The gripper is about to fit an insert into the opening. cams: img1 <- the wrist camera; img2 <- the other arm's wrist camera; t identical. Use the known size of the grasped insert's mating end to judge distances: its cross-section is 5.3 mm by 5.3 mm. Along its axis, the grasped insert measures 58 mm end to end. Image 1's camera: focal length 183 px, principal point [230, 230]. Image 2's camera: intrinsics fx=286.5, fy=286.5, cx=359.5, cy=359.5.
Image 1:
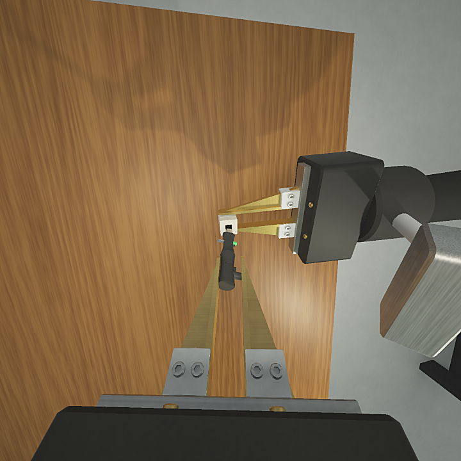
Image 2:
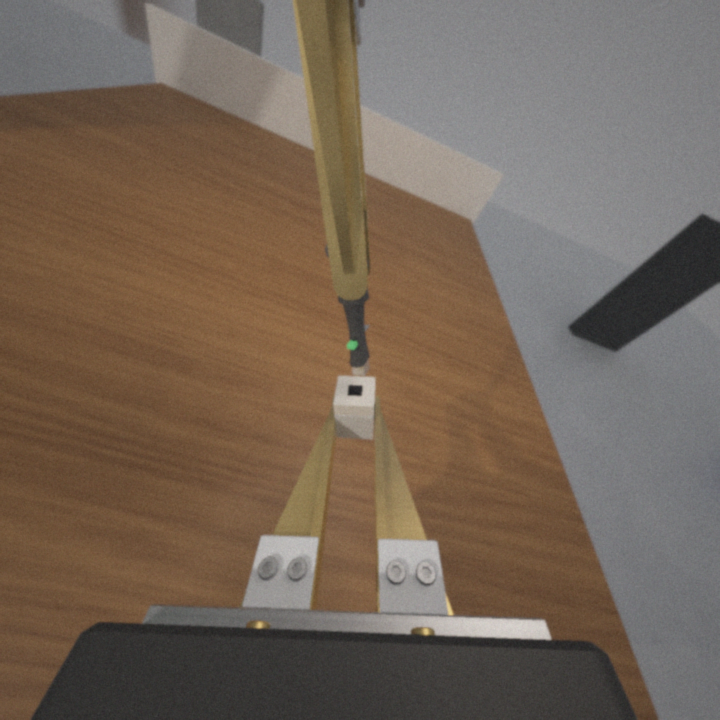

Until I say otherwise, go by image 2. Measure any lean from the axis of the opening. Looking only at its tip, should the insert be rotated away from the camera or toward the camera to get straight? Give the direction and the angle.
Away from the camera, 10°
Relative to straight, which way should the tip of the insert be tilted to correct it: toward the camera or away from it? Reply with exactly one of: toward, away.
away
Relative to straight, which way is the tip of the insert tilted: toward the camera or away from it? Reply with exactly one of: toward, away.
toward
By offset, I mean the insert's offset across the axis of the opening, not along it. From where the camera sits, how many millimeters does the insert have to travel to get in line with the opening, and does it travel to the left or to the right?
3 mm, to the left
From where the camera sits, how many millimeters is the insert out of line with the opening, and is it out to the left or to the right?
3 mm, to the right
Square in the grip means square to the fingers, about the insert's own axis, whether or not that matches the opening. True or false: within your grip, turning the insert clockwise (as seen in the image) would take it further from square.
True
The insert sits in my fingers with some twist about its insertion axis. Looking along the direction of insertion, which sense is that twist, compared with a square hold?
Clockwise
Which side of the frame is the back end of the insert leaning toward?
Left
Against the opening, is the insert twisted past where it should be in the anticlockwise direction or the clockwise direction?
clockwise
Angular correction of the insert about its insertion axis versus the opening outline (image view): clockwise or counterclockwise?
counterclockwise
